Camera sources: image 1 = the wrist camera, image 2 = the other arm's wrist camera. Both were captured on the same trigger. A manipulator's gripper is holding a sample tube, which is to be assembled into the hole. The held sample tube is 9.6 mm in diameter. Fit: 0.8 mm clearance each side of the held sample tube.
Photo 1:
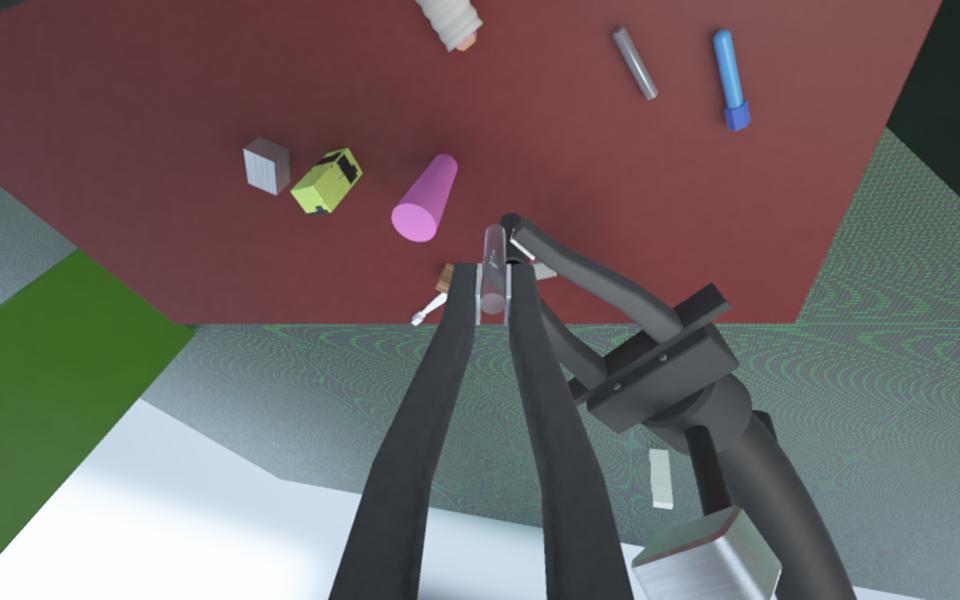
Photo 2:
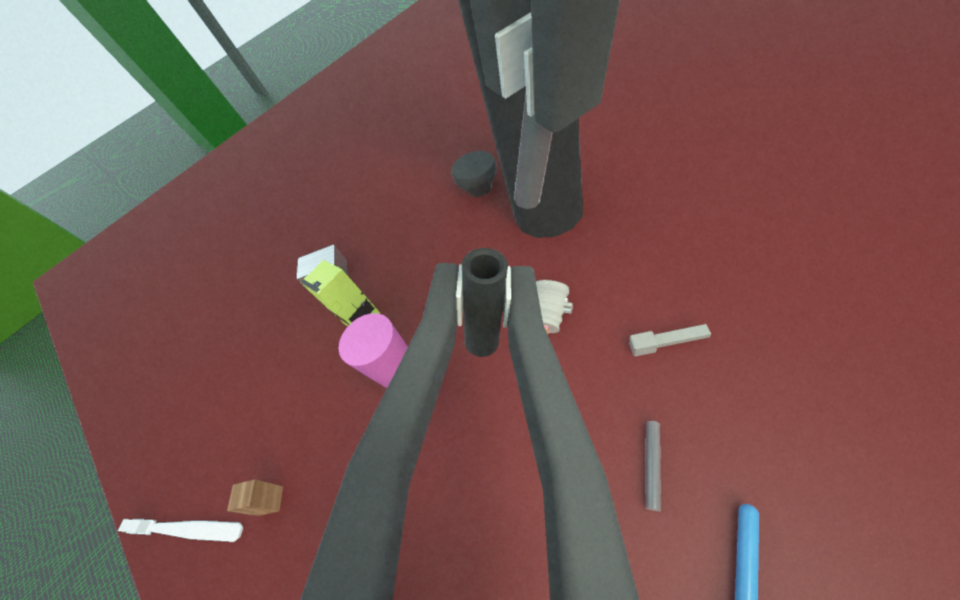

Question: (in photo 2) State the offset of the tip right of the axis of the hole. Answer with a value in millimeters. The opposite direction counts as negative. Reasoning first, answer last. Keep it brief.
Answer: Tip at (526, 200), hole at (484, 264)
Gap along the axis ≈ 8.7 mm
Pushed straight in, it lands at (524, 217)
Its miss has a component of 34.3 px right
Scale that way ≈ 2.69 px/mm
Offset = 34.3 / 2.69 = 12.8 mm
So: 12.8
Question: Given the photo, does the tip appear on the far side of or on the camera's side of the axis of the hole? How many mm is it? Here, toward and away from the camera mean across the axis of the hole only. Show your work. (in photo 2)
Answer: Photo 2: tip at (526, 200), hole at (484, 264)
Photo 1: tip at (495, 232), hole at (512, 269)
Let g be the gap along the axis, d the offset away from photo 2's camera, and s the offset to the right in photo 2
s ≈ 12.8 mm
In photo 2 it looks 24.2 mm out along the axis: 0.64 g + 0.77 d - 0.06 s = 24.2
In photo 1 it looks -18.6 mm out along the axis: 0.53 g - 0.63 d - 0.58 s = -18.6
Solving: g = 8.8 mm, d = 25.1 mm
So: far side, 25.1 mm
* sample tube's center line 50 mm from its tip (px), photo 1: (493, 290)
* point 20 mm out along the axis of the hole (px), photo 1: (513, 290)
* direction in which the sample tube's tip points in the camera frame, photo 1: [0.05, -0.59, 0.81]
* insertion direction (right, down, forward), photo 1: [0.05, -0.59, 0.81]
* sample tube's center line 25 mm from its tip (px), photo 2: (535, 139)
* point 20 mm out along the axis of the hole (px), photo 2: (486, 223)
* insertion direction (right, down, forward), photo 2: [-0.01, 0.56, 0.83]
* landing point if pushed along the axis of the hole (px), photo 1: (495, 224)
